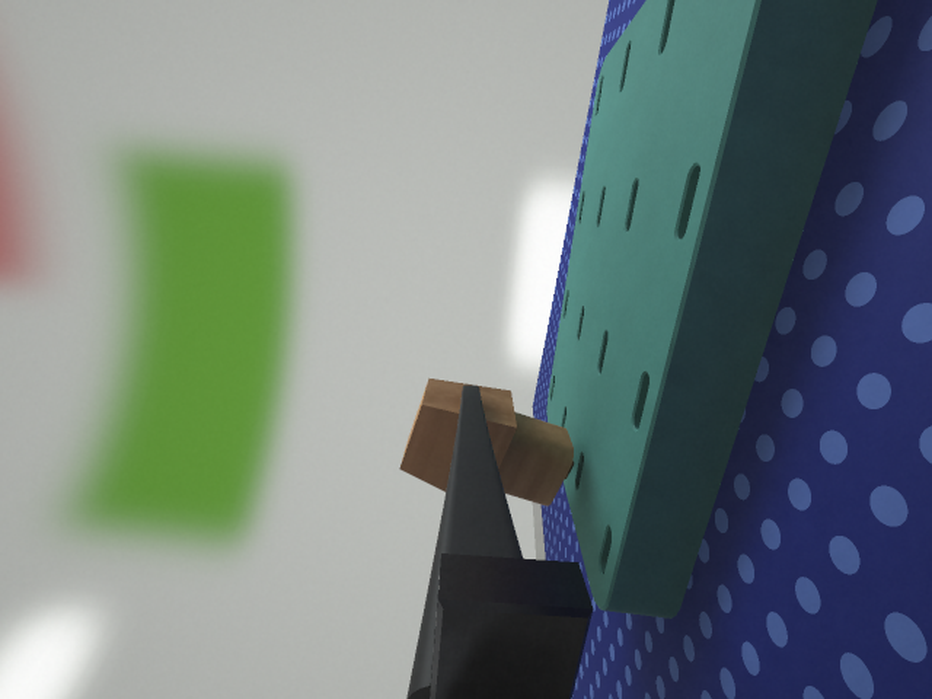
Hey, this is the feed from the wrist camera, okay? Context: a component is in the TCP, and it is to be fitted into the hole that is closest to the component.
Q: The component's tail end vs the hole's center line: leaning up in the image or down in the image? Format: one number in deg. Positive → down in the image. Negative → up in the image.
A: -10
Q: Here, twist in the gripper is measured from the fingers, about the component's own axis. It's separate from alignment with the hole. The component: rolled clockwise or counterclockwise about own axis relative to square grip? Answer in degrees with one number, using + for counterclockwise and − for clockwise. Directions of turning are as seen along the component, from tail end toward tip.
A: -3
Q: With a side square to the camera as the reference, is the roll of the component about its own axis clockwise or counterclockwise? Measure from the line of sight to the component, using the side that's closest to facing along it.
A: Clockwise
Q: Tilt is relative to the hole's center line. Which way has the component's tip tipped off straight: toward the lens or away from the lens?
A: Away from the lens, by 10°.
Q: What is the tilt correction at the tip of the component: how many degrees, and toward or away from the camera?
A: 10° toward the camera
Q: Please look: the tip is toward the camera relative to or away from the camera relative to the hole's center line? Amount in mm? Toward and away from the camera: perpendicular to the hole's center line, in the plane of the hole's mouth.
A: Hard to tell from this view: probably between 8.0 mm toward and 2.0 mm away. A closer look or another angle would help.
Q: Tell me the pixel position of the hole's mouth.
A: (579, 471)
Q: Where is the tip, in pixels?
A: (569, 470)
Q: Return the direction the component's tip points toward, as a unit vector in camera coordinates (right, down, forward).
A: [0.95, 0.31, 0.09]
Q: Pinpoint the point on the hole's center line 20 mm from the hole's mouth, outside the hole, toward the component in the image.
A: (527, 466)
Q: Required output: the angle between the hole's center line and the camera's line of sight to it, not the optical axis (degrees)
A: 76
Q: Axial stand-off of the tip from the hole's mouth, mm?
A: 3.7 mm
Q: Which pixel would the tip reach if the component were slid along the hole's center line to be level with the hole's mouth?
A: (579, 471)
